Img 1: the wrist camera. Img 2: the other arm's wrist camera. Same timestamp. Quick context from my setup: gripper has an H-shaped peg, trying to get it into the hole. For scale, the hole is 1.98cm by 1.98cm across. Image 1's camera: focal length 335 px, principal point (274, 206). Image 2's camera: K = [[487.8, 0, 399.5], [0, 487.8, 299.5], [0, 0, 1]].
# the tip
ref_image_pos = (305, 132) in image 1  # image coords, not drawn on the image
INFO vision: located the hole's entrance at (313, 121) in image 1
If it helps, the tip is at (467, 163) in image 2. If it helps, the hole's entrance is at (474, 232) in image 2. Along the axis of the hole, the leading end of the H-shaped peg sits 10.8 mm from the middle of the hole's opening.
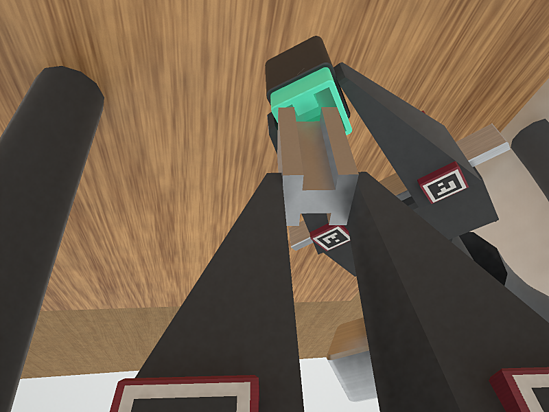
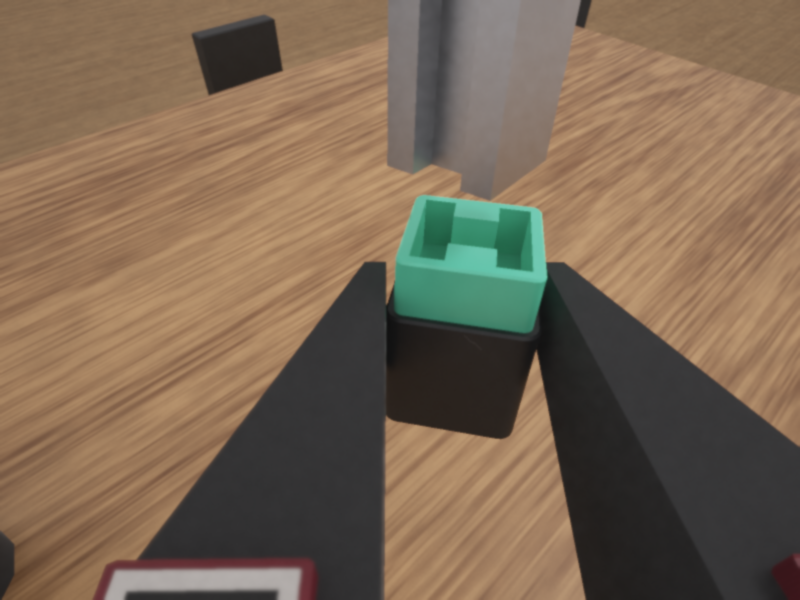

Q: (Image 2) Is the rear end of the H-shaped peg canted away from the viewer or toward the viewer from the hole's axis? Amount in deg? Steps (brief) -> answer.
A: If it were straight, the H-shaped peg would be seen about 67° from end-on
It's seen about 67° from end-on
Its rear end leans 67 - 67 = 0°
Answer: 0 degrees
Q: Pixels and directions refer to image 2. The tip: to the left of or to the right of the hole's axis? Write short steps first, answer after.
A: Tip at (467, 163), hole at (474, 232)
Gap along the axis ≈ 10.8 mm
Pushed straight in, it lands at (460, 219)
Its miss has a component of 15.0 px to the left
Scale that way ≈ 5.67 px/mm
Offset = 15.0 / 5.67 = 2.6 mm
Answer: left
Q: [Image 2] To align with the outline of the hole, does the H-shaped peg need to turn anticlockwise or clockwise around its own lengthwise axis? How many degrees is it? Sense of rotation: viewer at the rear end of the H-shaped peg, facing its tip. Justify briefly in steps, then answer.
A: Across its tip, its midline runs from (421, 148) to (520, 179)
Matched to the hole, that would run from (411, 157) to (526, 168)
So it's rolled about 27° clockwise
Answer: anticlockwise, 27 degrees
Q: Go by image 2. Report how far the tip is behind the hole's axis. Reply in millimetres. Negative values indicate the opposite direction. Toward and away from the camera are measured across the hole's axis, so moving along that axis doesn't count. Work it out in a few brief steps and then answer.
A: Image 2: tip at (467, 163), hole at (474, 232)
Image 1: tip at (305, 132), hole at (313, 121)
Let g be the gap along the axis, d the offset away from image 2's camera, and s the offset to the right in image 2
s ≈ -2.7 mm
In image 2 it looks 11.1 mm out along the axis: 0.86 g + 0.51 d + 0.01 s = 11.1
In image 1 it looks 3.0 mm out along the axis: 0.53 g - 0.83 d - 0.16 s = 3.0
Solving: g = 10.7 mm, d = 3.7 mm
Answer: 3.7
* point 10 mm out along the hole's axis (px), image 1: (316, 136)
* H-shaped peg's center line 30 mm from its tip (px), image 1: (315, 191)
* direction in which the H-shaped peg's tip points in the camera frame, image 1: [-0.03, -0.71, 0.71]
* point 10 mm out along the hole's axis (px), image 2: (482, 178)
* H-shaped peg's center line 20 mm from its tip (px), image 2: (483, 28)
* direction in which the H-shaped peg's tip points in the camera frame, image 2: [-0.02, 0.78, 0.63]
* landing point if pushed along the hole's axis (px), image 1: (302, 116)
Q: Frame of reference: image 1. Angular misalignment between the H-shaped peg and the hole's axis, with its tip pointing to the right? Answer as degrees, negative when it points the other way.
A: 1
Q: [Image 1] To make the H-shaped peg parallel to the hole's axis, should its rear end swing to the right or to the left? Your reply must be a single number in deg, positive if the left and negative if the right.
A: -1
